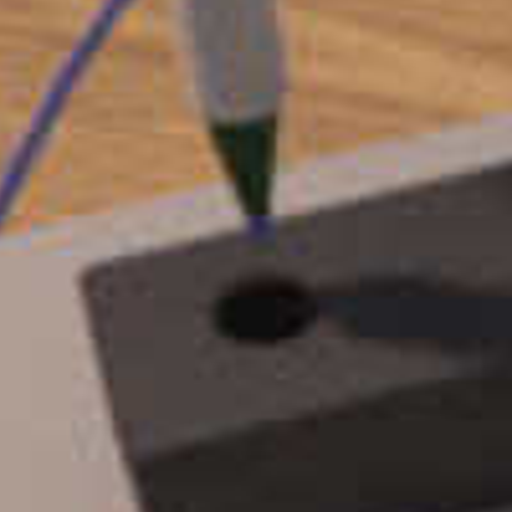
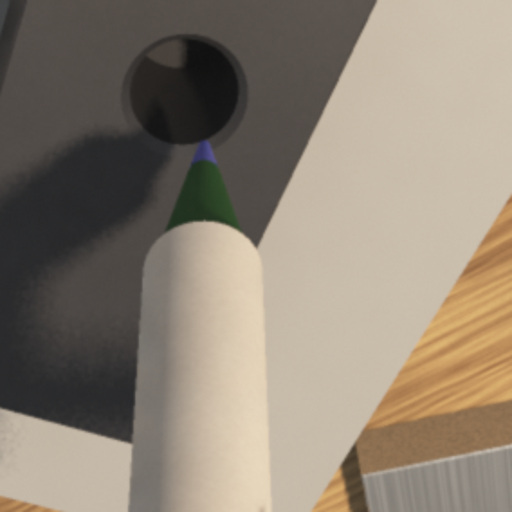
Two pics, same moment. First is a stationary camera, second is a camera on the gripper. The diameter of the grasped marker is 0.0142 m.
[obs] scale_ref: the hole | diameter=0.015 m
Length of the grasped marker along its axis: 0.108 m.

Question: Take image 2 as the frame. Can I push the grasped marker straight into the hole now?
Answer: Not yet. Swing the grasped marker's rear end 2° right, pivoting on its leading end. Move the grasped marker 2.3 mm left and 2.5 mm to the near side. Then push it straight in.
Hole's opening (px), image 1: (267, 305)
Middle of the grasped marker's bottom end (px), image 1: (262, 246)
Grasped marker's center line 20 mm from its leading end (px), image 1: (245, 143)
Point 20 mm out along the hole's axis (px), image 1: (246, 201)
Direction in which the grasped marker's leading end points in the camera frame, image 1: [0.00, 0.71, 0.71]
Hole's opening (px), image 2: (184, 97)
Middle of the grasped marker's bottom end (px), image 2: (204, 145)
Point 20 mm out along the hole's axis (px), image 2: (188, 174)
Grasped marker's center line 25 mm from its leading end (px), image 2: (202, 251)
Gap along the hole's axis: 8.6 mm
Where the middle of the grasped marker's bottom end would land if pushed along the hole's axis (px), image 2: (201, 113)
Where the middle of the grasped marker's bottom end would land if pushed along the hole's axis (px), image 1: (271, 290)
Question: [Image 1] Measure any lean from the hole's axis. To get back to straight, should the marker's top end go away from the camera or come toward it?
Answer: Away
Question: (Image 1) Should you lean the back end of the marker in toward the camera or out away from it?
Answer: away
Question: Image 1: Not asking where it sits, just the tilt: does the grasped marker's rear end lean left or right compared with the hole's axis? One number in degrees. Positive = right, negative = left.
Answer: 1
